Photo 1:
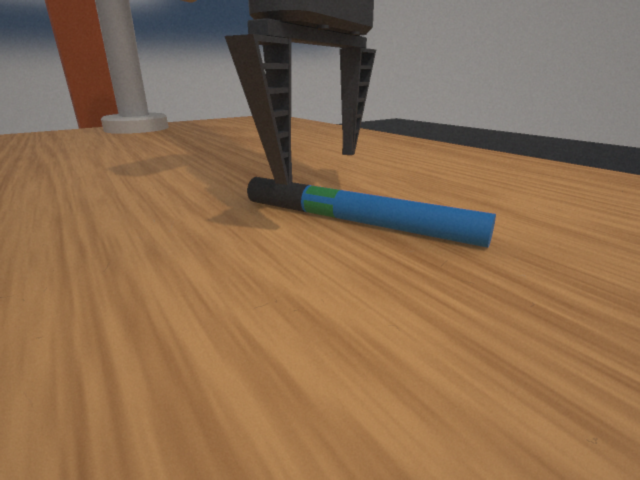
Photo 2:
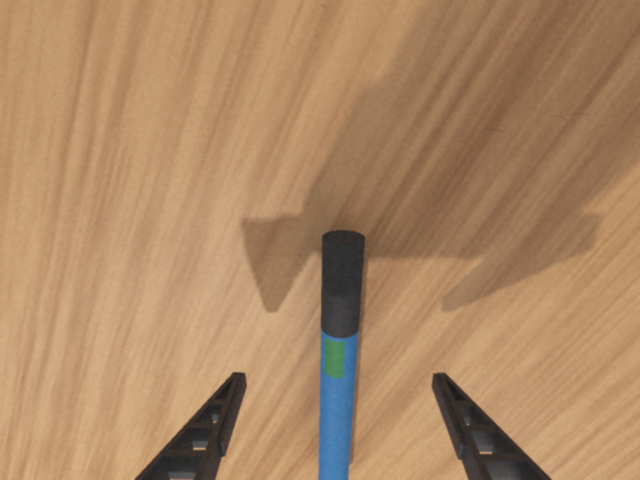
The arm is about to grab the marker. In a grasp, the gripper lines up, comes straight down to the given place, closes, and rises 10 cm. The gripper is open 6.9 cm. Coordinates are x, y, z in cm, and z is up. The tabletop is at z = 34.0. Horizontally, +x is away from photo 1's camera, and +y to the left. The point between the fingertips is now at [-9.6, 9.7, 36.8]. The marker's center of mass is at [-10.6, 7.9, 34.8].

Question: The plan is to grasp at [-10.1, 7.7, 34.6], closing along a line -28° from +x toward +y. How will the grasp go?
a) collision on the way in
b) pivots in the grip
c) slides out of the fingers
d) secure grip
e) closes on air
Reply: d
